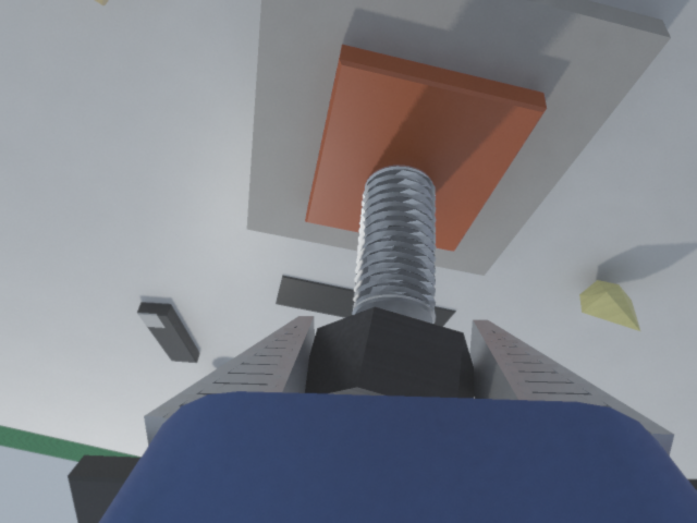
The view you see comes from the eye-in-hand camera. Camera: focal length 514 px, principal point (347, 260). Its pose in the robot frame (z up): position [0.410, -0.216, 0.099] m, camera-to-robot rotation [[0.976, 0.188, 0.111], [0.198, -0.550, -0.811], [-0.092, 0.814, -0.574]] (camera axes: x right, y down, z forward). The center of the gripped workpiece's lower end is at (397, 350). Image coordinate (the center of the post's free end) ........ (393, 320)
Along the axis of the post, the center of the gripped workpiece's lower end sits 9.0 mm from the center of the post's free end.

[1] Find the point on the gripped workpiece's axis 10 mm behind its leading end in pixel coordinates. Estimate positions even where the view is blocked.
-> (391, 385)
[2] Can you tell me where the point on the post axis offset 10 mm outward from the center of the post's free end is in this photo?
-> (391, 353)
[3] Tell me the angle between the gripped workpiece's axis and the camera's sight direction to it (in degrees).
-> 64°
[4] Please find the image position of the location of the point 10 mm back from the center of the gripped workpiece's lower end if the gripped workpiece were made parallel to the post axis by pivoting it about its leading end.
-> (395, 385)
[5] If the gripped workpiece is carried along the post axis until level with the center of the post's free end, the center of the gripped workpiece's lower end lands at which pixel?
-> (398, 320)
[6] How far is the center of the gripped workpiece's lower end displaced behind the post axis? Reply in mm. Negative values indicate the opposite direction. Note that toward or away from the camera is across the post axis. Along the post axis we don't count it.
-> -0.2
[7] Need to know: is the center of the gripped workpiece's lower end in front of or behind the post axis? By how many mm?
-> in front, 0.2 mm
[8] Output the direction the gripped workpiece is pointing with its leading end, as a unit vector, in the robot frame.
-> [0.12, 0.03, -0.99]
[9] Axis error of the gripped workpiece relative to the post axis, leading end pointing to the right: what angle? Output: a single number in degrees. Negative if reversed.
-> 7
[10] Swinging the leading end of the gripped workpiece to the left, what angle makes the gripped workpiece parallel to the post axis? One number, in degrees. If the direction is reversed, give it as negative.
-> 7
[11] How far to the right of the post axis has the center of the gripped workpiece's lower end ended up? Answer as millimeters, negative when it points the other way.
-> 1.4
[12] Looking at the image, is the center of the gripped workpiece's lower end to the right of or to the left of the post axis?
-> right
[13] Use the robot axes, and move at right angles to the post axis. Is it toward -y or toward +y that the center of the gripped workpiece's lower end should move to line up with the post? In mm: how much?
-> -y, 0.5 mm
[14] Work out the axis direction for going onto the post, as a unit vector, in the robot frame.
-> [0.00, 0.00, -1.00]
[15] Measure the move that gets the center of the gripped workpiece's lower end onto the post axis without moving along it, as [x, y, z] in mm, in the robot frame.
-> [-1.3, -0.5, 0.0]
